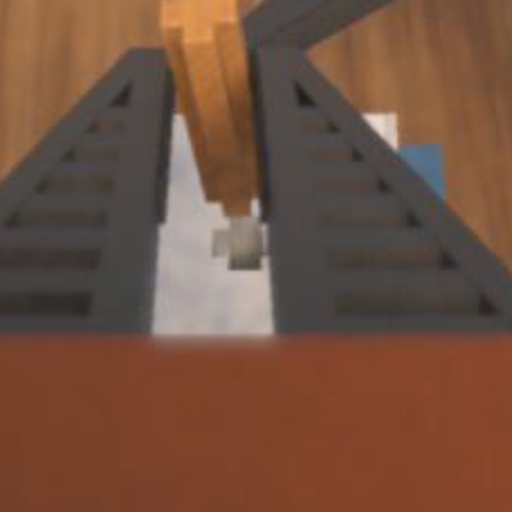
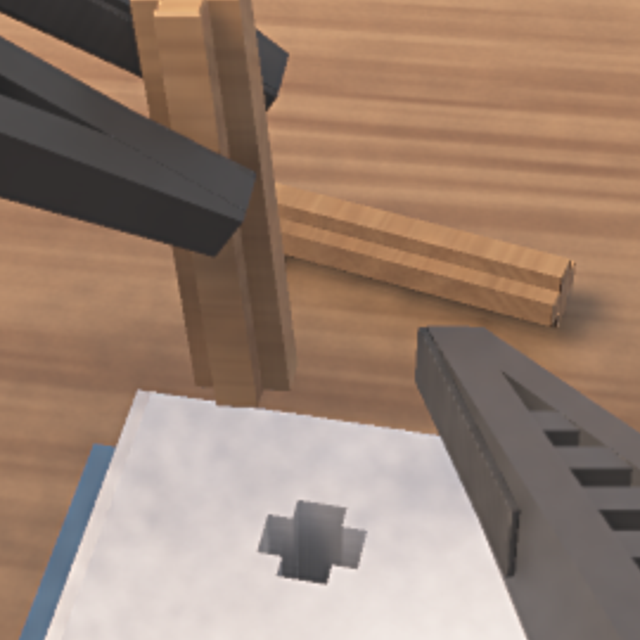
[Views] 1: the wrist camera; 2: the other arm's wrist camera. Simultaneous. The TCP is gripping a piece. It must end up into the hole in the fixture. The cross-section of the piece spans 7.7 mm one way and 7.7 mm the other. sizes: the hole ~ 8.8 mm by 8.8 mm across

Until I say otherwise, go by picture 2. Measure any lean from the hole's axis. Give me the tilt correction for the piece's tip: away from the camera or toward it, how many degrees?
Away from the camera, 5°

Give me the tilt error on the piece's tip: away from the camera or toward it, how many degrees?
Toward the camera, 5°

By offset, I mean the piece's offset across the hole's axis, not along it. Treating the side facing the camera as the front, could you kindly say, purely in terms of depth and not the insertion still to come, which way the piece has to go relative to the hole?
Toward the front

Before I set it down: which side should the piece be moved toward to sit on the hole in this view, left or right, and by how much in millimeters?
Right, 5.1 millimeters

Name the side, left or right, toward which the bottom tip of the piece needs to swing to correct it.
left

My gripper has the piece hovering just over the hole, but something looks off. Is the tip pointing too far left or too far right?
Too far right.
